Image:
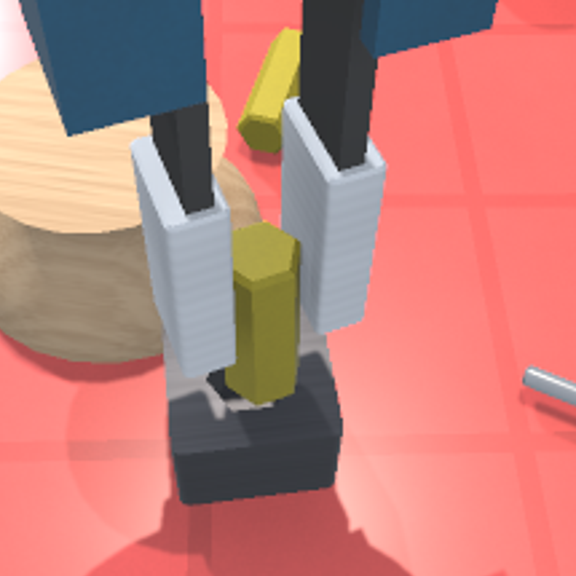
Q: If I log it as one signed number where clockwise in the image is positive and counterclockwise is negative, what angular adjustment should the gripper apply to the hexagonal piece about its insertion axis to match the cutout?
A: 14°
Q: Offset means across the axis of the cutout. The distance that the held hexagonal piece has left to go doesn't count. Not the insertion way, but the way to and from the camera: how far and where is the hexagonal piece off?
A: 1 mm too close to the camera
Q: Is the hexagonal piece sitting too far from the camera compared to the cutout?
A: No
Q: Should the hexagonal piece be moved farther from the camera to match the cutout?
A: Yes
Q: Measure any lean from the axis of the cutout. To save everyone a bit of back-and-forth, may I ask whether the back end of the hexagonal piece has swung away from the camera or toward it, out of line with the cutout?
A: Away
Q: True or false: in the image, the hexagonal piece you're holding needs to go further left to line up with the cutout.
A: True
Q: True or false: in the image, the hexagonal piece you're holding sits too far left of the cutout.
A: False
